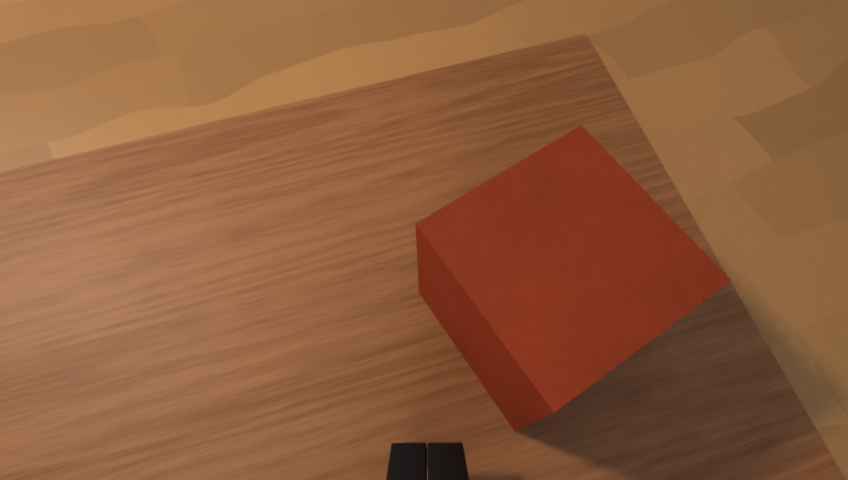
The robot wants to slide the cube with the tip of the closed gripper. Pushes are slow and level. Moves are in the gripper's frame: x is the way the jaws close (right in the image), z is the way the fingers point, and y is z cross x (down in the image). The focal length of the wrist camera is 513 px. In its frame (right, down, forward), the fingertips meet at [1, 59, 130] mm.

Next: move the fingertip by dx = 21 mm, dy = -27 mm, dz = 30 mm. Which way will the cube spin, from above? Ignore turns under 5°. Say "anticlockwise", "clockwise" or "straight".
clockwise
